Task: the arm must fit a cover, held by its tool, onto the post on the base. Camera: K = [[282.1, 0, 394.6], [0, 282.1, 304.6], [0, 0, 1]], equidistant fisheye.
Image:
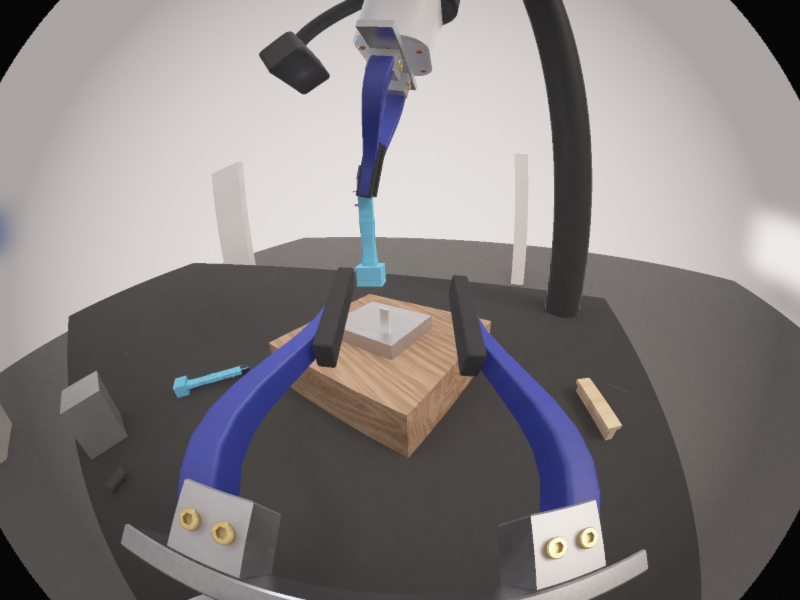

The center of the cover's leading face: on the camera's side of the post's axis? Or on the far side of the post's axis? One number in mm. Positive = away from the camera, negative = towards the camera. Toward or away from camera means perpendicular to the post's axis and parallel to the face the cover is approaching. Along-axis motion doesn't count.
6.1
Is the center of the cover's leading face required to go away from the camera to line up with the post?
no
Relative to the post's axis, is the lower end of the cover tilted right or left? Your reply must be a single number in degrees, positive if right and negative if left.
0
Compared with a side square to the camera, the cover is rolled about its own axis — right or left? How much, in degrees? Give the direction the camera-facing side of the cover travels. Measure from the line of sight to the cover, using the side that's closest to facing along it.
left, 16°
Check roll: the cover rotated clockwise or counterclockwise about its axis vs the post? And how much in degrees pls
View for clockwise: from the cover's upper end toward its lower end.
counterclockwise, 26°
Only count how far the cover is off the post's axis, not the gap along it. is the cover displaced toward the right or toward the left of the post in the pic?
toward the left
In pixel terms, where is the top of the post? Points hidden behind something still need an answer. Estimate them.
(384, 308)
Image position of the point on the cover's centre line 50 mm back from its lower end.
(366, 217)
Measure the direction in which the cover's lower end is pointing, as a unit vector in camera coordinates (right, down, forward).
[0.05, 0.92, 0.38]
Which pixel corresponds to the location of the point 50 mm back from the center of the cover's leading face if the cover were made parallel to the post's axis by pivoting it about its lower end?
(366, 217)
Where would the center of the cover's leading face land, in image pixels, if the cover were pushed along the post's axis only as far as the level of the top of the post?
(373, 306)
